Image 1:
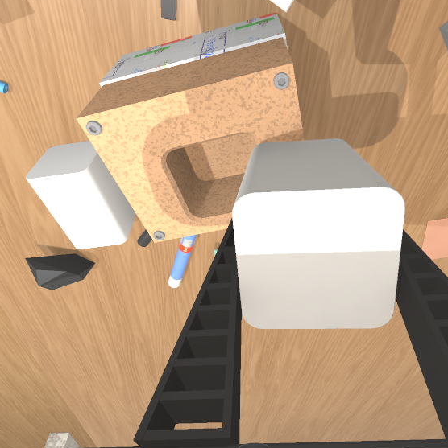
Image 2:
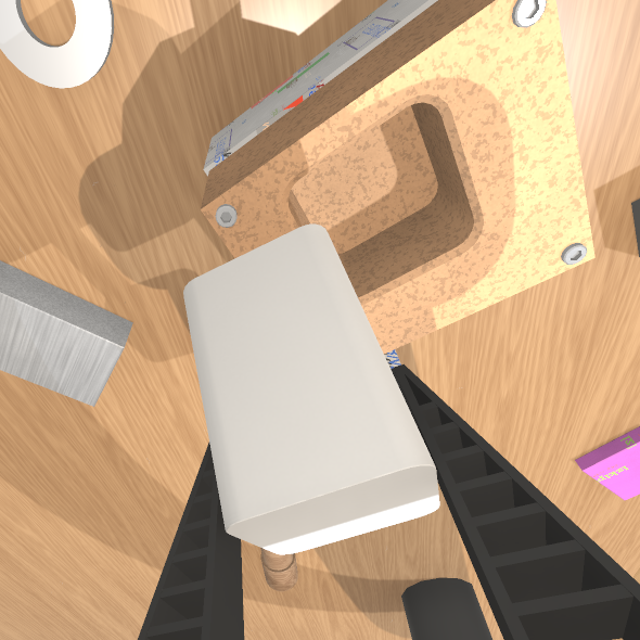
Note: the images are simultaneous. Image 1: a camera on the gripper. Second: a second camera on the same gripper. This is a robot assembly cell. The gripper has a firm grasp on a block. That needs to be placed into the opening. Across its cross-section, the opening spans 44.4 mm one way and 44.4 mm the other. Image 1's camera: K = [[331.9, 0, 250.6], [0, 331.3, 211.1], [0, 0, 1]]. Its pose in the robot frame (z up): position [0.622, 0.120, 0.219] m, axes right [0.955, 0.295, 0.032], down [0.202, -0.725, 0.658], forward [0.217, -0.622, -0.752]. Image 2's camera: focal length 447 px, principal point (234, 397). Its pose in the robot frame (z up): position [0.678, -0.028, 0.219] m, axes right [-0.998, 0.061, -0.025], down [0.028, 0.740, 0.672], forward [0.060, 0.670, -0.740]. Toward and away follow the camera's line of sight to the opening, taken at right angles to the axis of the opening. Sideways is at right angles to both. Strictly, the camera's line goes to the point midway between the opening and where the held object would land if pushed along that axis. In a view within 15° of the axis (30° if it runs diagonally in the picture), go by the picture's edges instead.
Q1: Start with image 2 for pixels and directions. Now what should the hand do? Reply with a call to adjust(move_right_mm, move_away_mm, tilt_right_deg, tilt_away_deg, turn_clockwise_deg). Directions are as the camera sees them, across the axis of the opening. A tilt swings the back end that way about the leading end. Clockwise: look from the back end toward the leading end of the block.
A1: adjust(37.2, -6.1, -5, -19, -9)
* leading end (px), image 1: (300, 187)
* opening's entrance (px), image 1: (220, 182)
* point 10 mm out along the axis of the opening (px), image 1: (219, 194)
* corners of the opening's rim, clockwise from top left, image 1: (160, 154), (253, 133), (272, 206), (193, 222)
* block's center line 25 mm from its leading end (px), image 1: (304, 207)
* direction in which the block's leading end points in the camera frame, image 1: [0.07, -0.38, 0.92]
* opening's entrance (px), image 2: (383, 217)
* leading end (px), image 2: (272, 301)
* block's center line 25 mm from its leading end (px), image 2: (293, 367)
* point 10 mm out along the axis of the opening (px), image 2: (391, 230)
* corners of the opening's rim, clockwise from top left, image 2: (279, 195), (435, 91), (481, 237), (345, 308)
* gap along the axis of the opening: 0.015 m
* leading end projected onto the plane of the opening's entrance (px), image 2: (270, 277)
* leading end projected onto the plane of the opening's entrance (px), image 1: (296, 169)
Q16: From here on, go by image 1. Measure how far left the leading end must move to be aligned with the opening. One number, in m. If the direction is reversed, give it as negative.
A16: 0.037
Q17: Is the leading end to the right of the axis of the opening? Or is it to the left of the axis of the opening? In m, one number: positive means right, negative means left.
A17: 0.037
